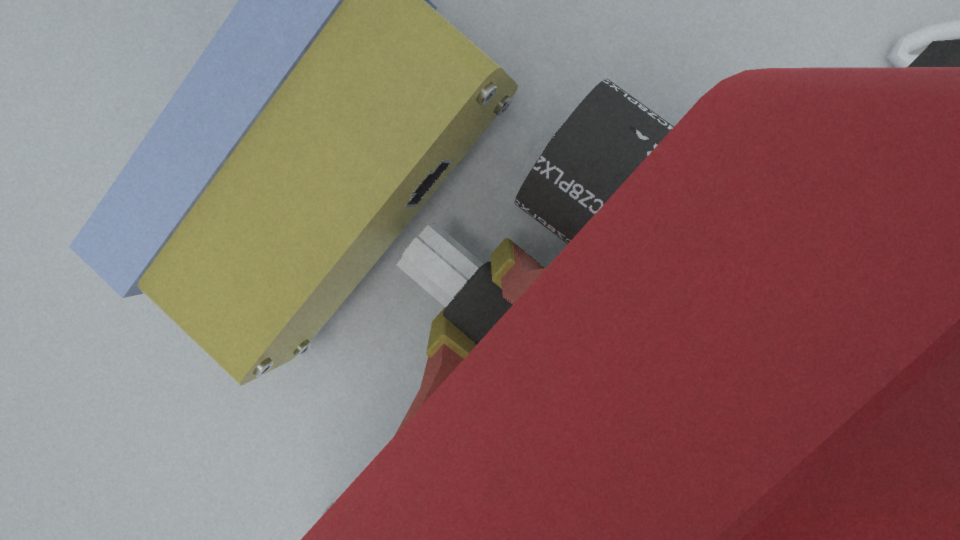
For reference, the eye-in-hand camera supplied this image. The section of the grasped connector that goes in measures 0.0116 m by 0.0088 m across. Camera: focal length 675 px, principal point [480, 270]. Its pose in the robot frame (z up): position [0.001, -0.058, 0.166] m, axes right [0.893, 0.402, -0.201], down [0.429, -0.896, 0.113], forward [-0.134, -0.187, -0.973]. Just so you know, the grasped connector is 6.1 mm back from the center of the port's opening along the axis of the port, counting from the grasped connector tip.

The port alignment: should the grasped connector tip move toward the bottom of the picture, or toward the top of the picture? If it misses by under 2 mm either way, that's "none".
Up
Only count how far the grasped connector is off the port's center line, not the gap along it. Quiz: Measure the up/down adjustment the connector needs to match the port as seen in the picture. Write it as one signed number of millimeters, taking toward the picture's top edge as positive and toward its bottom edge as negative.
+11.8 mm
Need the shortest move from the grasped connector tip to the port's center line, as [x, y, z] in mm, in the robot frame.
[3.5, 11.7, 0.3]
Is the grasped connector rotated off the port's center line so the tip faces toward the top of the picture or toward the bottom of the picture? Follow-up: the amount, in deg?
2° down
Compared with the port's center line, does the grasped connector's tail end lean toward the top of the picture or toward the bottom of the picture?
Up
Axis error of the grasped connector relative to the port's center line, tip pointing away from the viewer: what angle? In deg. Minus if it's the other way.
-1
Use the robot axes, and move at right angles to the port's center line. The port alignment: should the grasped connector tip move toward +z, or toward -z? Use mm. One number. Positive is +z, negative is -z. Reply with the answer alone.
0.3
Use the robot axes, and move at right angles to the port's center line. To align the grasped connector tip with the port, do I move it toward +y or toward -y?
+y
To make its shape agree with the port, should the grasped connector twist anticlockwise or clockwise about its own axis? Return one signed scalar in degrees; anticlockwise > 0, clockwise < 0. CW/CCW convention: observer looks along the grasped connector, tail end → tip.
0
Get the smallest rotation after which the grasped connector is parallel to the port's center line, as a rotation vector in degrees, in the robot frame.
[0, -1, -1]
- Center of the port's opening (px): [428, 183]
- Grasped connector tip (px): [415, 242]
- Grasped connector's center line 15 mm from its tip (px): [465, 286]
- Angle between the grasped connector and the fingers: 76°
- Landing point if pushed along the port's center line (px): [395, 224]
